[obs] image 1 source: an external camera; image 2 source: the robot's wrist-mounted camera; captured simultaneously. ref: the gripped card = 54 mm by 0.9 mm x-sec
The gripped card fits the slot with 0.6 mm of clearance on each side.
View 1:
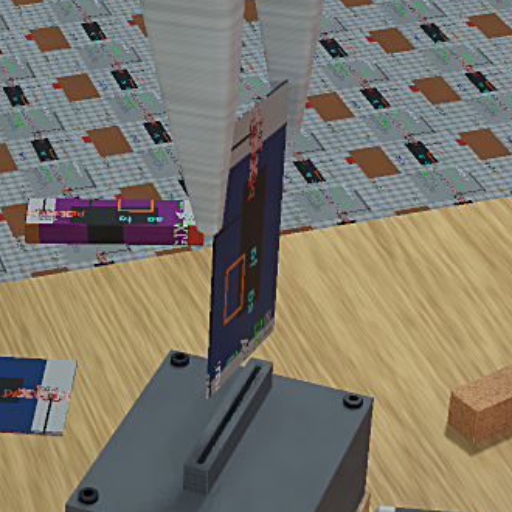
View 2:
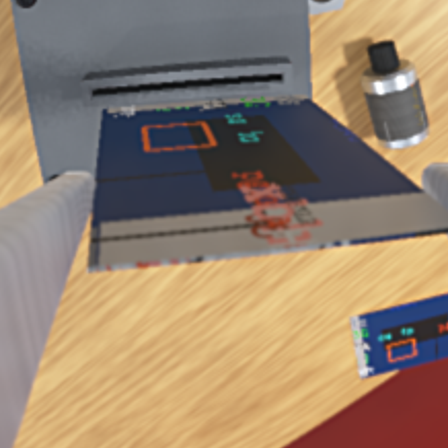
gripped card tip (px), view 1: (241, 363)
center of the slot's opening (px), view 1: (229, 411)
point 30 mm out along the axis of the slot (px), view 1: (232, 335)
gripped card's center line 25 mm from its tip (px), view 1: (244, 292)
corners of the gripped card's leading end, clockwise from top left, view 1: (269, 331), (272, 332), (210, 397), (207, 396)
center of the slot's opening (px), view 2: (185, 84)
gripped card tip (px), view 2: (205, 102)
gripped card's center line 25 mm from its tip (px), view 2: (220, 127)
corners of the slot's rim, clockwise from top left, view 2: (92, 89), (281, 74), (281, 81), (93, 96)
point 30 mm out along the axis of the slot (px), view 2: (179, 116)
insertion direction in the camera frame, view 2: [-0.01, -0.41, 0.91]
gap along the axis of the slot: 15.5 mm
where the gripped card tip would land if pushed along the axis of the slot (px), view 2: (206, 87)
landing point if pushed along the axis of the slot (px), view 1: (239, 402)

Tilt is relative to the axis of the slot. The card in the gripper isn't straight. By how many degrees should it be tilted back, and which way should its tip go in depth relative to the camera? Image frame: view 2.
4°, tip toward the camera

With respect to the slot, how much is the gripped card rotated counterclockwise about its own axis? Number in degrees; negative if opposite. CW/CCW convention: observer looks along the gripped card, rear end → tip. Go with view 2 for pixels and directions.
-3

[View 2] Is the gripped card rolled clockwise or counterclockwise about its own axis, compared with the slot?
clockwise

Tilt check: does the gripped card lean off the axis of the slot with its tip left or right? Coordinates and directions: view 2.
left

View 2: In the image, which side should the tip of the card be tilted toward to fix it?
Right

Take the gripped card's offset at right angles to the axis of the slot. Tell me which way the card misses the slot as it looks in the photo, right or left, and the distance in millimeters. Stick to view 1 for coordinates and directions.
Right, 3.0 millimeters

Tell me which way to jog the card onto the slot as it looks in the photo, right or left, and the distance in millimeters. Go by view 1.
Left, 3.0 millimeters

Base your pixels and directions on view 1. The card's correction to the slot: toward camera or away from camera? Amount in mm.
Toward camera, 5.2 mm.

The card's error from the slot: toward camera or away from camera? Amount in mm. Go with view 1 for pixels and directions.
Away from camera, 5.2 mm.
